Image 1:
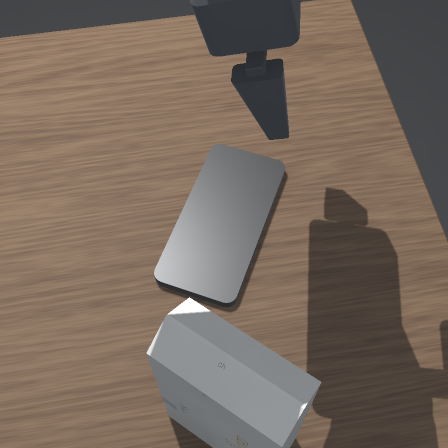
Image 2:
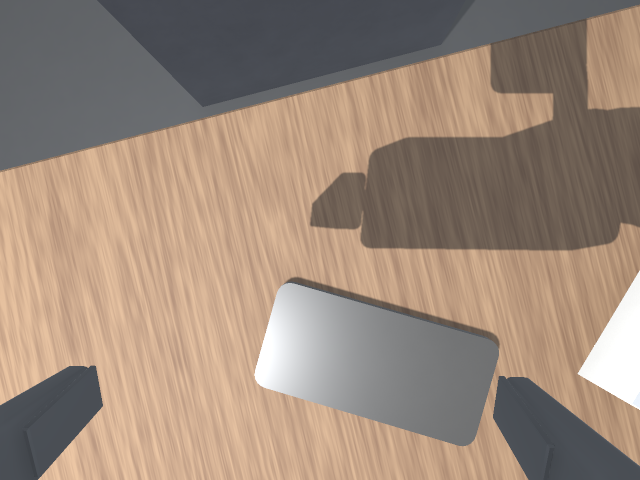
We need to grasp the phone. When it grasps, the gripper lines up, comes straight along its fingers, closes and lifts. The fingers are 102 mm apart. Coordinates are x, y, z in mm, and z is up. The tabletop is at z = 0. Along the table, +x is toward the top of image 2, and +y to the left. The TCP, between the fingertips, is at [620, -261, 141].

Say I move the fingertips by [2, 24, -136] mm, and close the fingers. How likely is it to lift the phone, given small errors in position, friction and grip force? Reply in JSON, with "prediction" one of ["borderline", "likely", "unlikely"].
{"prediction": "unlikely"}

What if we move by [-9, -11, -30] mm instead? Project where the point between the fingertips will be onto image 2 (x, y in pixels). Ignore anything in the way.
[336, 380]

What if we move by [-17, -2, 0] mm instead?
[302, 455]
